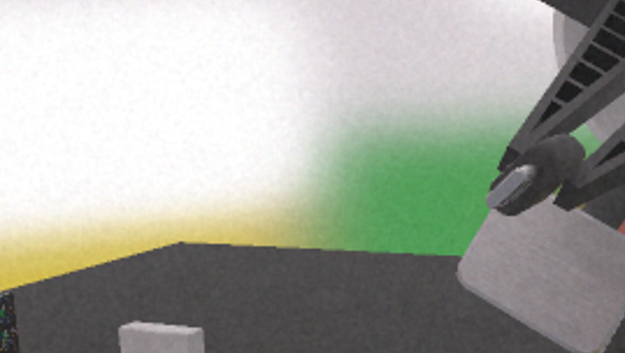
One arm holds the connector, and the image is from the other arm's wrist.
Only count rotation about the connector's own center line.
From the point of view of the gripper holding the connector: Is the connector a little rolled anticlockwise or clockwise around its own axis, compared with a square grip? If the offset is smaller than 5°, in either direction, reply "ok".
anticlockwise

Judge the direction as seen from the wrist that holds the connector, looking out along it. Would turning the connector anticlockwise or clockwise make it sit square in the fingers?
clockwise

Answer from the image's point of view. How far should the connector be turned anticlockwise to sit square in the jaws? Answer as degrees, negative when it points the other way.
+19

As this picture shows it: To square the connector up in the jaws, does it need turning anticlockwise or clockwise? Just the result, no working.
anticlockwise
